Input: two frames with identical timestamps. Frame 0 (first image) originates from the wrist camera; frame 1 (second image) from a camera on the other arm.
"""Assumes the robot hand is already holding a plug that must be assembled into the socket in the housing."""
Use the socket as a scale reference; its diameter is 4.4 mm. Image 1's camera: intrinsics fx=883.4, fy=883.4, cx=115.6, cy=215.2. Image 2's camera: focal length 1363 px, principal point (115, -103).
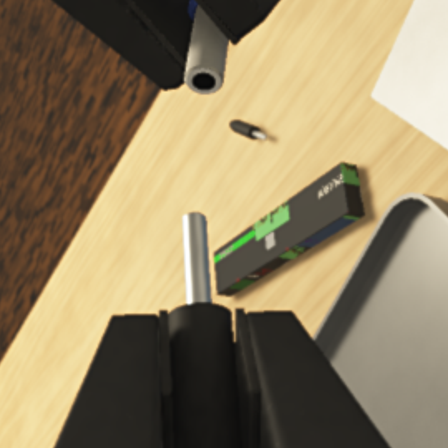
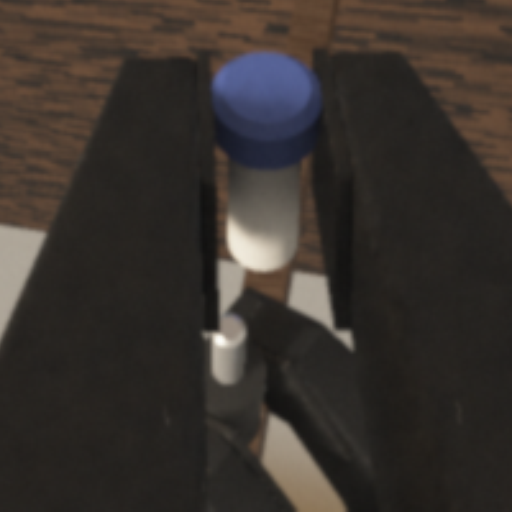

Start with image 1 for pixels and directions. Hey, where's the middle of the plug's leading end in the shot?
(194, 215)
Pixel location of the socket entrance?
(203, 81)
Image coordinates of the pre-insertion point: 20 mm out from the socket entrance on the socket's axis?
(191, 164)
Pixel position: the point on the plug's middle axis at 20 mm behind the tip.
(200, 327)
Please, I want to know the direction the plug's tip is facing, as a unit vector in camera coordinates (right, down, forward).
[0.00, -0.86, 0.52]
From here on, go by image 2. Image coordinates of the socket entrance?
(262, 242)
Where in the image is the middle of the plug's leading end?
(228, 328)
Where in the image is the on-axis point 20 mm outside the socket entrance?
(260, 338)
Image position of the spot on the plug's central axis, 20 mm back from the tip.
(227, 374)
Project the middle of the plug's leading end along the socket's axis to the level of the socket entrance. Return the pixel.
(228, 204)
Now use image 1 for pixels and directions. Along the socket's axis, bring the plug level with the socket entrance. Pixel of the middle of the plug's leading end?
(210, 104)
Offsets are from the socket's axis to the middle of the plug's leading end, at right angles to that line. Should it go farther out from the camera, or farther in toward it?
Farther in toward the camera, 5 mm.
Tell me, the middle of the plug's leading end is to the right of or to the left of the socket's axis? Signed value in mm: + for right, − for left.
2
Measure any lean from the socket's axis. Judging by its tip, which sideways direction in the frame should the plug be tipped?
Right
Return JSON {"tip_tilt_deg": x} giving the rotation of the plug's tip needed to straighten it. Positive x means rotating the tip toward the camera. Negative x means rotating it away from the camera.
{"tip_tilt_deg": -7}
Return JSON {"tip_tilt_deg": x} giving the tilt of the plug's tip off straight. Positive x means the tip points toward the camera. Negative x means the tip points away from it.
{"tip_tilt_deg": 7}
